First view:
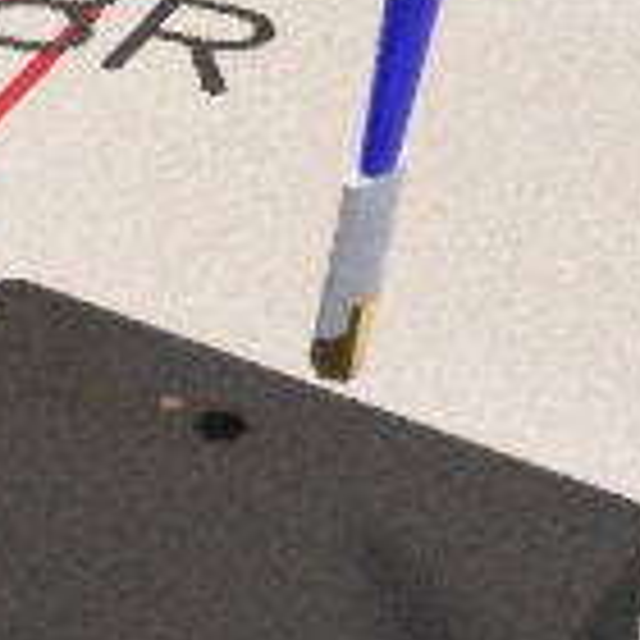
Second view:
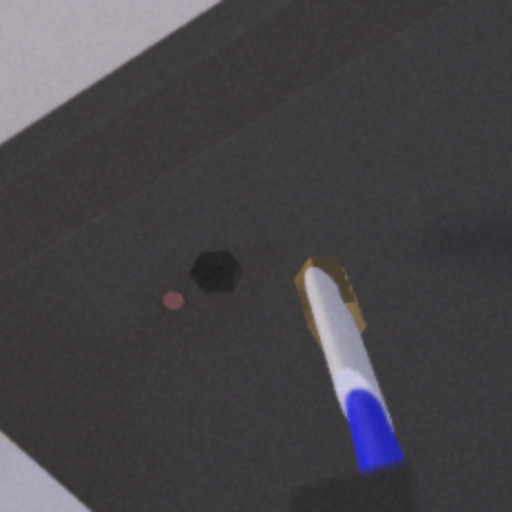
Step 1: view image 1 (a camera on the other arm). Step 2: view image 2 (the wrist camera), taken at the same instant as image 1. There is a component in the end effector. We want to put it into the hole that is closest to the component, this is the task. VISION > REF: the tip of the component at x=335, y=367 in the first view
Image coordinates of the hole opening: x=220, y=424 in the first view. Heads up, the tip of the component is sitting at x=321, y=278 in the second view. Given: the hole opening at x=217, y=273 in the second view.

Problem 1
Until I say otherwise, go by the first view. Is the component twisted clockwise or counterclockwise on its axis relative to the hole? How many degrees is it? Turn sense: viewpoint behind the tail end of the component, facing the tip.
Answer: Clockwise, 7 degrees
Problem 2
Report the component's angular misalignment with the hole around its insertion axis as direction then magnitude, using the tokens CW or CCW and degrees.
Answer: CW 7
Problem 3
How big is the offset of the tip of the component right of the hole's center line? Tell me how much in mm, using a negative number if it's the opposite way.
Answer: 10.0
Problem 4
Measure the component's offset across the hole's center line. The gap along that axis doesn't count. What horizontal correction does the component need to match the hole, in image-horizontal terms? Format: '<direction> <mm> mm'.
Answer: left 10.0 mm
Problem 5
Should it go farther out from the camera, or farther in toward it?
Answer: Farther out from the camera, 5.5 mm.
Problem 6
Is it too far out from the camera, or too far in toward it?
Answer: Too far in toward the camera, 5.5 mm.
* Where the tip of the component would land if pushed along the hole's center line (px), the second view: x=316, y=219
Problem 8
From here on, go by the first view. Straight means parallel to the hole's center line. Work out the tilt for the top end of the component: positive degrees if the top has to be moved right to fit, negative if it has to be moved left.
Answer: -6°
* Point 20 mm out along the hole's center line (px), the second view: x=210, y=397
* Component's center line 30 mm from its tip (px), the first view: x=398, y=69
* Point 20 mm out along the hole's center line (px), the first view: x=228, y=235
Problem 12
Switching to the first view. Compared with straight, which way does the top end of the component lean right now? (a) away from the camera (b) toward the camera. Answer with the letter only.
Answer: b
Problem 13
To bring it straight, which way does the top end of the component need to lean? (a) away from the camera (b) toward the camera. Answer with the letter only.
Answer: a
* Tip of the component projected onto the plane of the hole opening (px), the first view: x=327, y=466
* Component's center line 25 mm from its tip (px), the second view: x=376, y=445
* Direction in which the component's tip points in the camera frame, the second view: [-0.21, -0.59, 0.78]
